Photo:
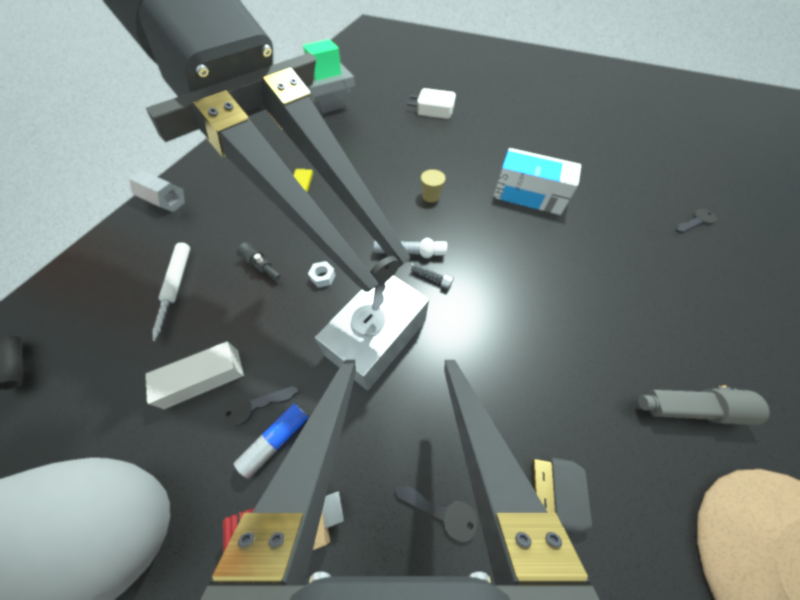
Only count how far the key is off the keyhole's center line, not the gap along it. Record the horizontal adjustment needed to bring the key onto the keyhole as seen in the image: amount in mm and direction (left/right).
7.1 mm left

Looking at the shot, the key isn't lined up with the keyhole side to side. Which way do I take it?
Left

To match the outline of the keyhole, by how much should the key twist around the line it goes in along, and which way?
Anticlockwise, 13°.

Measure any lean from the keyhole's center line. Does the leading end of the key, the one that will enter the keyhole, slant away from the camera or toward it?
away

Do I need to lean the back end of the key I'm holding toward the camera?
No.

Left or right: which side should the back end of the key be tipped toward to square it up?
Left

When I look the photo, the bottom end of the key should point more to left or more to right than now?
right

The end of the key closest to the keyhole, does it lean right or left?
It leans left.
